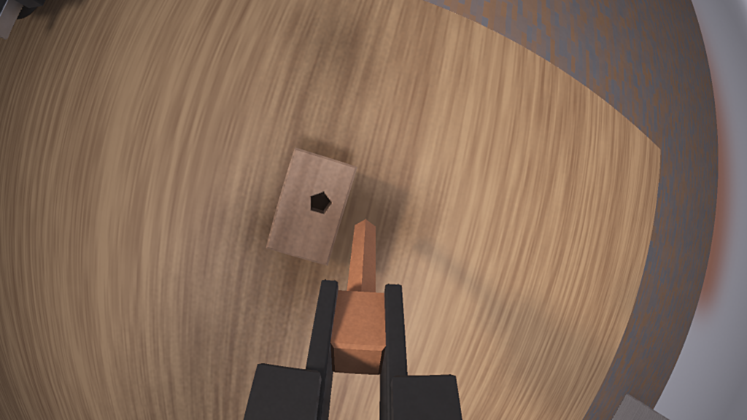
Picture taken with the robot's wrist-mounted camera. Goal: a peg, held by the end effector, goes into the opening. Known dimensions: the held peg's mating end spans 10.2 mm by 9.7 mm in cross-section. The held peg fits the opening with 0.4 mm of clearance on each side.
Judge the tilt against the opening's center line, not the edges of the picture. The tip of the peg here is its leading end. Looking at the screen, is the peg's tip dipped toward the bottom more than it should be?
No

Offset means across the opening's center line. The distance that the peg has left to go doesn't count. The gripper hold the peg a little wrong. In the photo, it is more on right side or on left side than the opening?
Right side

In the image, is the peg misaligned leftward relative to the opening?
No

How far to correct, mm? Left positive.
21.8 mm

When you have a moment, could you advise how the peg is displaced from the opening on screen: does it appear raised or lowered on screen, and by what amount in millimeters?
Lowered, 12.6 mm

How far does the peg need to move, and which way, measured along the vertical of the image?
12.6 mm toward the top

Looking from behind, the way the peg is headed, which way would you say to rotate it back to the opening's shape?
Clockwise.

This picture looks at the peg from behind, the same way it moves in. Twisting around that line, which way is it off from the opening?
Counterclockwise.

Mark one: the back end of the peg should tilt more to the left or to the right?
right

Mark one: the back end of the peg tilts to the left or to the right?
left

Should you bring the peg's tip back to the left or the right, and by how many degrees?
The left, 10°
